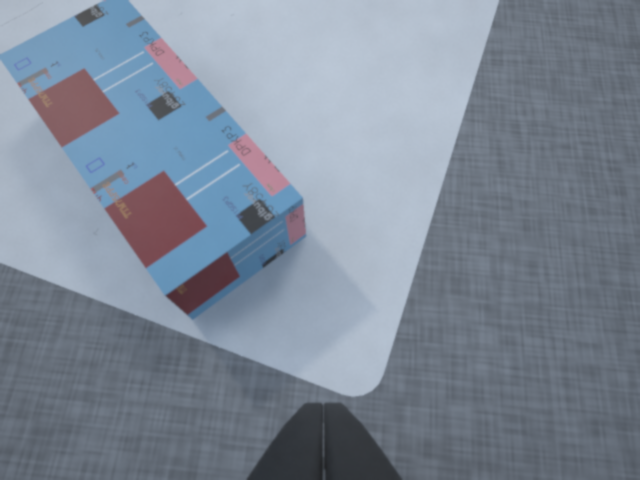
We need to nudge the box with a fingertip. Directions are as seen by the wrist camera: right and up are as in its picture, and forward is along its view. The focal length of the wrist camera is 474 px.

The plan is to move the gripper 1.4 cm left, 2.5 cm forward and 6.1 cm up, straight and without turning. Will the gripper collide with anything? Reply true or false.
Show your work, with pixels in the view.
Path of the gripper's tip: [323, 409] to [280, 193]
Height above the table: 2.0 cm to 2.0 cm
After 5.1 cm, a finger hits the box at [272, 231].
Answer: true

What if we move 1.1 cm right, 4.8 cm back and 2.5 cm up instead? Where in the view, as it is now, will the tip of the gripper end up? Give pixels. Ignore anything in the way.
[390, 361]
